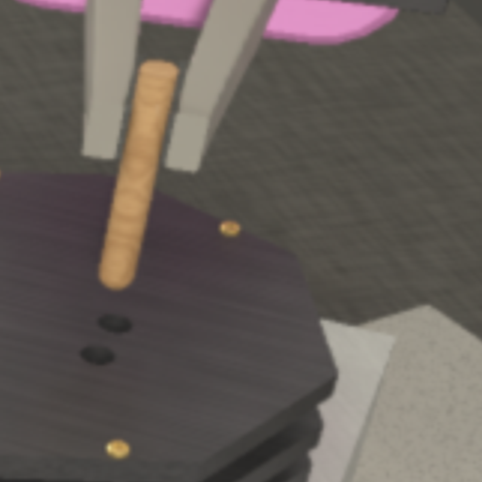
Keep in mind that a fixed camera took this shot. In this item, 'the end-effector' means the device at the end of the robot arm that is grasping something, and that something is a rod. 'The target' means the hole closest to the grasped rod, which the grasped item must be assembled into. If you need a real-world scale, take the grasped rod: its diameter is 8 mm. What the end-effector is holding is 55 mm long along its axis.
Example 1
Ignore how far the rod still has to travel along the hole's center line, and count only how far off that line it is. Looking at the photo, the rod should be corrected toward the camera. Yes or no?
No
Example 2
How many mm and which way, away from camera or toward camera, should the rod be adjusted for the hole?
2.5 mm away from the camera.
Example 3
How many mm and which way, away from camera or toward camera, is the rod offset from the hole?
2.5 mm toward the camera.
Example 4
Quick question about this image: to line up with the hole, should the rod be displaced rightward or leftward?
It should be displaced rightward.
